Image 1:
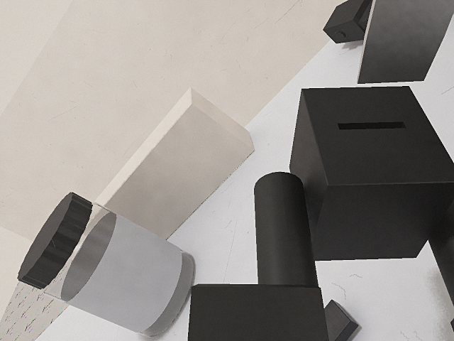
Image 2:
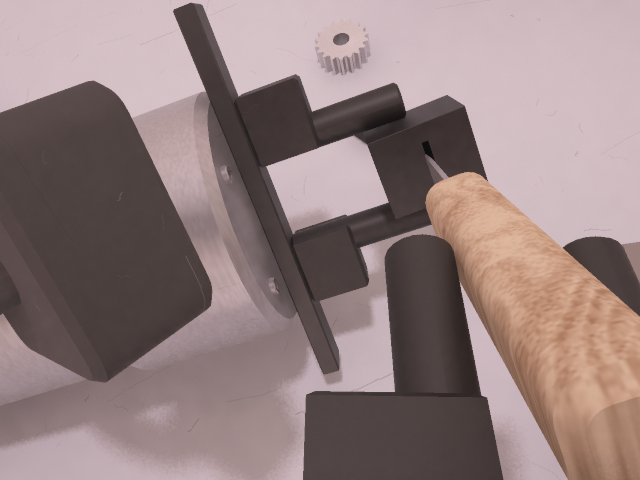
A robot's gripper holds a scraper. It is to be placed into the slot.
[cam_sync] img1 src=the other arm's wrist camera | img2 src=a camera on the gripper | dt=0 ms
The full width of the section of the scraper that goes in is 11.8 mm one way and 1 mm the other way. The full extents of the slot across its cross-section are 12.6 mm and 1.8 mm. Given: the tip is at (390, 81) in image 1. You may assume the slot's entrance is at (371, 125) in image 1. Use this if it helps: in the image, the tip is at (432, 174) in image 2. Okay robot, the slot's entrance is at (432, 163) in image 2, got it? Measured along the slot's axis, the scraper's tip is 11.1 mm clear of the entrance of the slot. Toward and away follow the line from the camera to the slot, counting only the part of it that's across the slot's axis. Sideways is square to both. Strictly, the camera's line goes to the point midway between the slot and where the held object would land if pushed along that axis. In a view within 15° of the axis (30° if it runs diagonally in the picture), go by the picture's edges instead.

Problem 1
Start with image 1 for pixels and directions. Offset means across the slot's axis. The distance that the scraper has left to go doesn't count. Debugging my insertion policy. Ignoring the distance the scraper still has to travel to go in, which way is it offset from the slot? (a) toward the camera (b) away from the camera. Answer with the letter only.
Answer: a
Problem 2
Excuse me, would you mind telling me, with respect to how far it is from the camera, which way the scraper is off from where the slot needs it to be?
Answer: Too near the camera
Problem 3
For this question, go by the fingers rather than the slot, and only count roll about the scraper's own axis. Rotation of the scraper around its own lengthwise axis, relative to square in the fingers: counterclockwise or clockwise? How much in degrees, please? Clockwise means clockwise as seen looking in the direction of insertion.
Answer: counterclockwise, 23°
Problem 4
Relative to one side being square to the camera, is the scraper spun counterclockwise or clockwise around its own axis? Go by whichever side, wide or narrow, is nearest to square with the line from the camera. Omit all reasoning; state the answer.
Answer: counterclockwise
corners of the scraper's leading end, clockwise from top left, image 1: (356, 82), (422, 79), (423, 81), (357, 83)
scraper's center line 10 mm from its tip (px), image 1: (408, 23)
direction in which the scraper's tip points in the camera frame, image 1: [0.03, 0.69, 0.72]
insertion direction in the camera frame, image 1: [0.01, 0.68, 0.73]
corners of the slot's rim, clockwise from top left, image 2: (421, 142), (428, 140), (442, 183), (436, 185)
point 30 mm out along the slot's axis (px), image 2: (455, 194)
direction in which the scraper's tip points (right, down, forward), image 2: [0.01, -0.34, 0.94]
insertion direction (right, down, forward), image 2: [0.02, -0.36, 0.93]
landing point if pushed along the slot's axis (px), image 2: (425, 164)
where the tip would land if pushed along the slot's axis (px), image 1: (372, 132)
